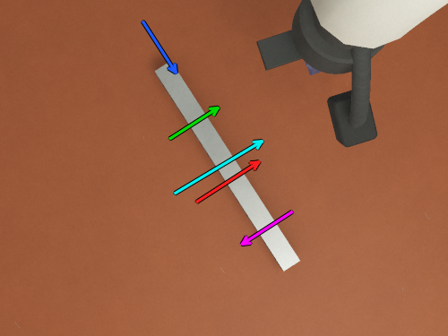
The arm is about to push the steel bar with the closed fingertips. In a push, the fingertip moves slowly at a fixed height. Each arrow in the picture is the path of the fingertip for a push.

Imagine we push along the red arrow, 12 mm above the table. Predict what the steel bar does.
It slides, and turns counterclockwise by about 20° (seen from above).
